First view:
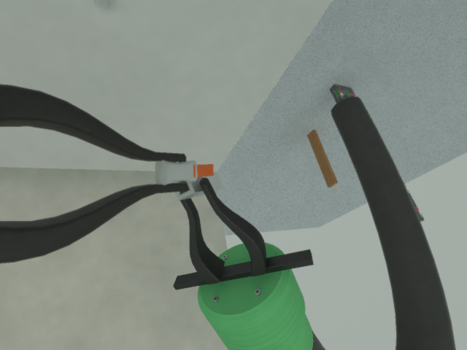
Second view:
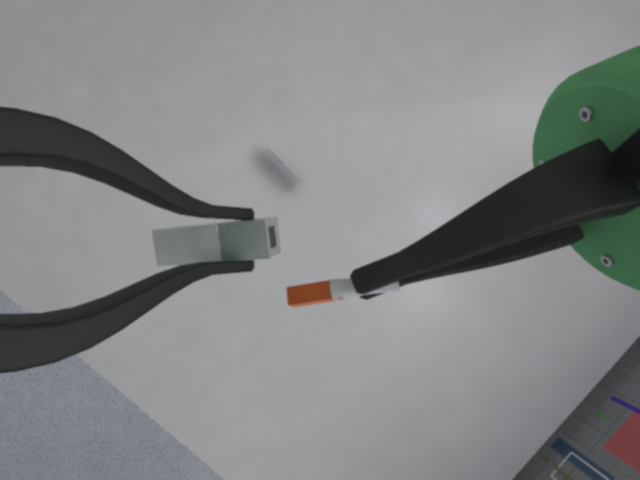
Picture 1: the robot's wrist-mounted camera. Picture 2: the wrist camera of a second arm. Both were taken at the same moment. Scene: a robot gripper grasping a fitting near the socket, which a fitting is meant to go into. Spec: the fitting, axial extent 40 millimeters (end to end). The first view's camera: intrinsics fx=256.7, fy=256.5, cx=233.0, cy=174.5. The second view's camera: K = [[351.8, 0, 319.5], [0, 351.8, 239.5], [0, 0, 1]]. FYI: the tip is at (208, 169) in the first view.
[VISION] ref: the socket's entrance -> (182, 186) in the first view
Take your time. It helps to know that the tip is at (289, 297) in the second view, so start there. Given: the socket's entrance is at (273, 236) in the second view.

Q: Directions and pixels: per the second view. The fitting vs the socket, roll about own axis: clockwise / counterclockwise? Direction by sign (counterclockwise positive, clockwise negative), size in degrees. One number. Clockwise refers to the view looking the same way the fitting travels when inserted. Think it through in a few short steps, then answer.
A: Across its tip, its midline runs from (289, 288) to (290, 306)
Matched to the socket, that would run from (287, 288) to (291, 306)
So it's rolled about 24° clockwise
Answer: -24
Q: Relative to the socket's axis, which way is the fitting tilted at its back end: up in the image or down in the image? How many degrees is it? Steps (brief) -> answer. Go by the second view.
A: Tip at (289, 297)
20 mm back along its center line: (341, 289)
If it were straight, that would be at (342, 295)
The difference has a component of 5.9 px up in the image
At about 2.76 px/mm, that's 5.9 / 2.76 = 2.1 mm
Its back end leans asin(2.1 / 20) = 6° that way, so its tip points down in the image
Answer: 6° up
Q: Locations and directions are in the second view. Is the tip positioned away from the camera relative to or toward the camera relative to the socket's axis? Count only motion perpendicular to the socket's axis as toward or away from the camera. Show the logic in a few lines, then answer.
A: The second view: tip at (289, 297), socket at (273, 236)
The first view: tip at (208, 169), socket at (182, 186)
Let g be the gap along the axis, d the offset away from the second view's camera, and s the offset downward in the second view
s ≈ 22.8 mm
In the second view it looks 4.3 mm out along the axis: 0.95 g + 0.32 d - 0.03 s = 4.3
In the first view it looks -8.2 mm across the axis (down is positive): -0.99 d - 0.11 s = -8.2
Solving: g = 3.3 mm, d = 5.7 mm
Answer: Away
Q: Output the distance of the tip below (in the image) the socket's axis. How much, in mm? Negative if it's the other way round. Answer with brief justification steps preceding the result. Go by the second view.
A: Tip at (289, 297), socket at (273, 236)
Gap along the axis ≈ 3.3 mm
Pushed straight in, it lands at (281, 297)
Its miss has a component of 61.4 px down in the image
Scale that way ≈ 2.69 px/mm
Offset = 61.4 / 2.69 = 22.8 mm
Answer: 22.8
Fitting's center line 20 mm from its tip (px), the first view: (188, 171)
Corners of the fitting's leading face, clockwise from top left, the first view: (204, 164), (213, 164), (213, 175), (204, 175)
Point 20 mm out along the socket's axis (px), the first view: (163, 189)
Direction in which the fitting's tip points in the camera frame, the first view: [0.47, -0.05, 0.88]
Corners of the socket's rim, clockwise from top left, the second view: (268, 227), (275, 225), (277, 245), (271, 249)
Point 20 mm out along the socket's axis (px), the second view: (326, 232)
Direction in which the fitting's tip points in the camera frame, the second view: [-0.96, 0.18, 0.19]
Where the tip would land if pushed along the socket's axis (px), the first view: (211, 169)
